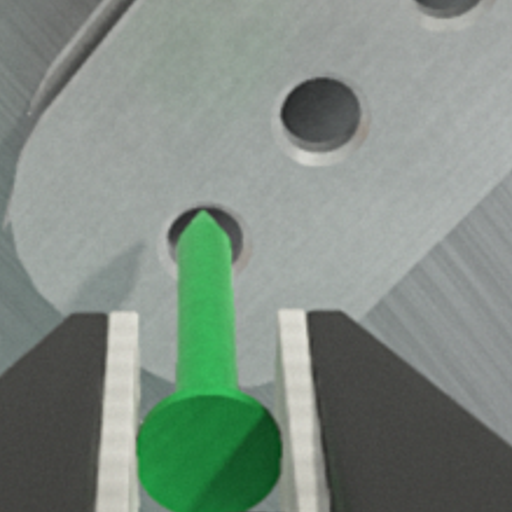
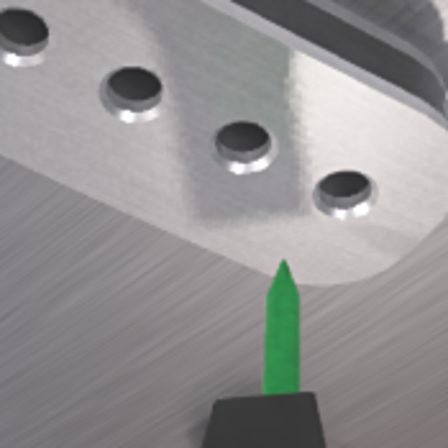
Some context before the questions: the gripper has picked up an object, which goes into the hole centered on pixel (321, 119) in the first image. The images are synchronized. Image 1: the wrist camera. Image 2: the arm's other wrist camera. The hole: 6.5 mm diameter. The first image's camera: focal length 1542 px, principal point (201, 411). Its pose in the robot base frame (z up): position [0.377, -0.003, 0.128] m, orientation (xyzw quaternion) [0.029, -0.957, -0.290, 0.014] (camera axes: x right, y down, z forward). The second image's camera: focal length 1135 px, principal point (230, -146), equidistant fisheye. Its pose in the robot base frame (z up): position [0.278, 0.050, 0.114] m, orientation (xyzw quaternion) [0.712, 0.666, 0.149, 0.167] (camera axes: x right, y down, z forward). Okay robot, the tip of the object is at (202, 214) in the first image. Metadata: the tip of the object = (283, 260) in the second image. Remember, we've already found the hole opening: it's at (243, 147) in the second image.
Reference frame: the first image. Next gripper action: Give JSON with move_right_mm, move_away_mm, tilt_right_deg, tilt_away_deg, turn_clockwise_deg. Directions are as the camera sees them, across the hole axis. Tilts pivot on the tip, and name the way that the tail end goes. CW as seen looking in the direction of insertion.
{"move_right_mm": 9.8, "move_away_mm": -2.3, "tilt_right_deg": 0, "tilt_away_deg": 2, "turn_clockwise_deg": 0}
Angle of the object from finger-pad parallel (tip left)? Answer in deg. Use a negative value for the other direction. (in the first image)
0
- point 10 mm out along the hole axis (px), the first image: (331, 173)
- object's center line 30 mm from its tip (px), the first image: (208, 427)
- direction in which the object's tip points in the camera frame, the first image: [-0.01, -0.52, 0.85]
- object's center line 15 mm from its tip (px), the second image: (282, 363)
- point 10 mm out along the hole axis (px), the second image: (243, 206)
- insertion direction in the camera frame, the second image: [0.01, -0.44, 0.90]
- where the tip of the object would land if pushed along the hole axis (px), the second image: (281, 203)
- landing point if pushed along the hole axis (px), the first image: (201, 160)
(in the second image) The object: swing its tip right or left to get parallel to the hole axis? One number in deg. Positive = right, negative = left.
-2
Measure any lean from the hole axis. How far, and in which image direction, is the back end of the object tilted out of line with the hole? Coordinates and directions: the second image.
2° to the left
